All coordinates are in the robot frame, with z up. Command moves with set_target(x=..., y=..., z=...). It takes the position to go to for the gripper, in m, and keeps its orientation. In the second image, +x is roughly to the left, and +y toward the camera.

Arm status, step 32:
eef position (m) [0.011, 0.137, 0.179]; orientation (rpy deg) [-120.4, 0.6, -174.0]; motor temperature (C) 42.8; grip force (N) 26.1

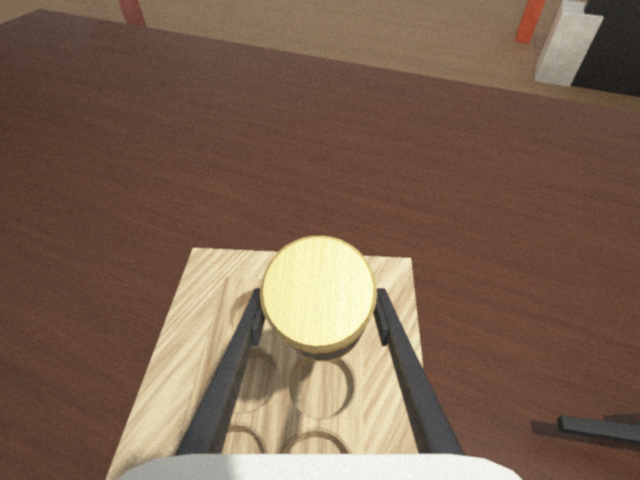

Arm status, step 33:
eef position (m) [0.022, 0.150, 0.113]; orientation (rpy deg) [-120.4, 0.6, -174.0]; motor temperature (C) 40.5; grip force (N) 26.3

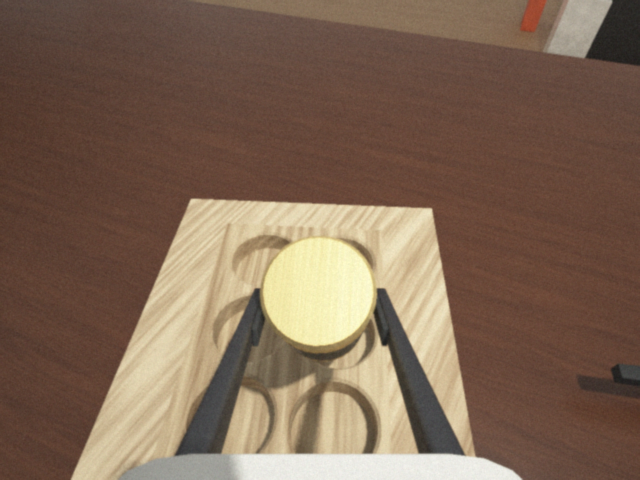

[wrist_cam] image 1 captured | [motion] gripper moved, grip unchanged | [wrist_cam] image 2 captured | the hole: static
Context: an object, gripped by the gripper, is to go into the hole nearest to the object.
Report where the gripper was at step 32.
[0.011, 0.137, 0.179]

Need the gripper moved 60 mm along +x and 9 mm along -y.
set_target(x=0.082, y=0.141, z=0.113)

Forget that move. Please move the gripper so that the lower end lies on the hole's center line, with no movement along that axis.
set_target(x=0.013, y=0.142, z=0.113)
